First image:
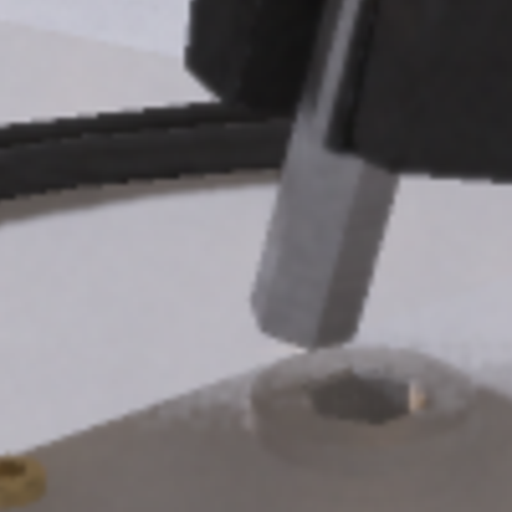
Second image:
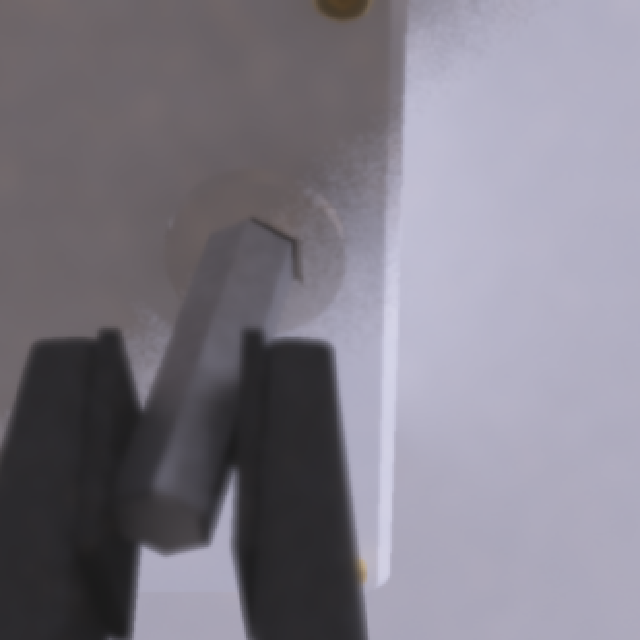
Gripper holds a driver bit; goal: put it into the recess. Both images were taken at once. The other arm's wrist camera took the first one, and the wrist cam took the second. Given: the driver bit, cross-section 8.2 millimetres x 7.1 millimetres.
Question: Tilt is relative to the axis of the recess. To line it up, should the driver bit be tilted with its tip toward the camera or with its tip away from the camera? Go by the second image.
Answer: Tilt it 9° with its tip away from the camera.
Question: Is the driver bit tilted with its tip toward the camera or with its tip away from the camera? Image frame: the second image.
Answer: It's tilted 9° with its tip toward the camera.
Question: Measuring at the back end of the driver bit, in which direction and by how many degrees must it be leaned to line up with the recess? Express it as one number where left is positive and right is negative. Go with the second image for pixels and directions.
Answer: -9°
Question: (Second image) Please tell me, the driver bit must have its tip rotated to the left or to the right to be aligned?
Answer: To the left.
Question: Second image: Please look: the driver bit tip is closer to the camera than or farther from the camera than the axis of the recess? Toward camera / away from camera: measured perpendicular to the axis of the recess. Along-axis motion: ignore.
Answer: Closer
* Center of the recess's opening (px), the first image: [365, 394]
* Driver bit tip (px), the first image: [300, 326]
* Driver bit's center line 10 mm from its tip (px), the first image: [332, 207]
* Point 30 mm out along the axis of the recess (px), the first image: [371, 21]
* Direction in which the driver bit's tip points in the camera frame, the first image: [-0.33, 0.85, 0.41]
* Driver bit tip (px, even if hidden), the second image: [252, 252]
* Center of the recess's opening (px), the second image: [255, 262]
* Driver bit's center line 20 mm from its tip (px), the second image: [194, 422]
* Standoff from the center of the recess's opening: 7 mm
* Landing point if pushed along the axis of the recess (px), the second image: [257, 207]
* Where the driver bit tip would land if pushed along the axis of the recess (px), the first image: [300, 416]
